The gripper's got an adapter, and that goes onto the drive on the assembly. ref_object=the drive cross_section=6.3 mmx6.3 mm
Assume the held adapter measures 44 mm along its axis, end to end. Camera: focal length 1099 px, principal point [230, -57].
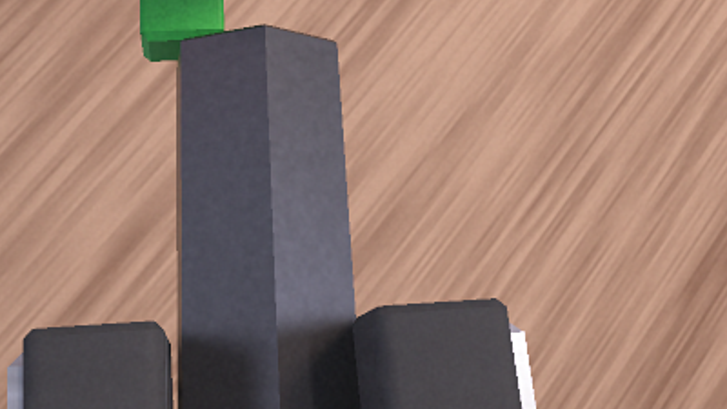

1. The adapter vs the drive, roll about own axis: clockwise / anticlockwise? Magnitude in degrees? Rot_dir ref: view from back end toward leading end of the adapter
Clockwise, 4°
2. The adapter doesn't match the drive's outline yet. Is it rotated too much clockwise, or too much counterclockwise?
It's rotated too much clockwise.
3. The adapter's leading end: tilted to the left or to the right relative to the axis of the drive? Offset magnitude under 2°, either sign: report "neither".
neither
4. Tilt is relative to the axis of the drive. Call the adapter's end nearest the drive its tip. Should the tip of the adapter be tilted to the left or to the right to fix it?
The tip should be tilted to the left.
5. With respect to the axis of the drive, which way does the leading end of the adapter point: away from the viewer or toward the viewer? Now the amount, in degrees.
Away, 2°
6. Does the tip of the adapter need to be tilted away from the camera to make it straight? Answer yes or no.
no
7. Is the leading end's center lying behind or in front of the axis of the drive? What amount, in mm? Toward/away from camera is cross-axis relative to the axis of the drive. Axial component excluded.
In front, 0.6 mm
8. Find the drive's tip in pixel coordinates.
[183, 50]
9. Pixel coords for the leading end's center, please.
[254, 53]
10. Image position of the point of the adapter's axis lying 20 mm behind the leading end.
[263, 329]
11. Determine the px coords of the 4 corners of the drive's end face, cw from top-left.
[147, 40], [218, 38], [217, 59], [150, 62]
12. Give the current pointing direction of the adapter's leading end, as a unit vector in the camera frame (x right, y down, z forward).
[-0.02, -0.91, 0.42]
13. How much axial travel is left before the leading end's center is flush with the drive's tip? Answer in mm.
0.7 mm
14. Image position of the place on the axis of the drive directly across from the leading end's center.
[183, 59]
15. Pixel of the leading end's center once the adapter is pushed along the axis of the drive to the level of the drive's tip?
[253, 44]
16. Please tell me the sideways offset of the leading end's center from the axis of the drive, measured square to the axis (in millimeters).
5.5 mm
